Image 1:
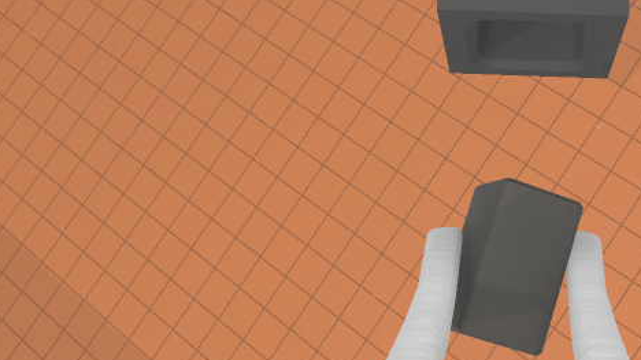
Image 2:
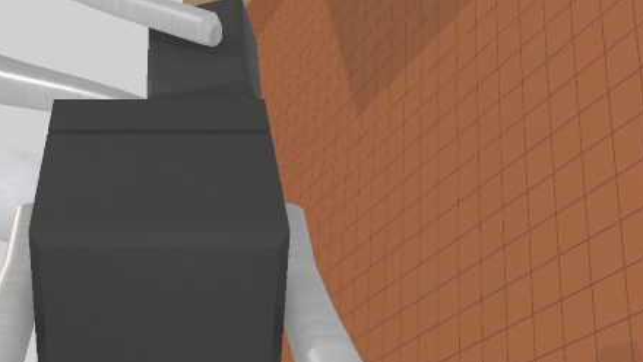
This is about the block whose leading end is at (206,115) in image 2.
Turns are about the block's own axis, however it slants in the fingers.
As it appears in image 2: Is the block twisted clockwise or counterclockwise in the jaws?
counterclockwise
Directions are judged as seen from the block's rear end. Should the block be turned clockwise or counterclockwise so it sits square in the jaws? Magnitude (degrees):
counterclockwise, 18°
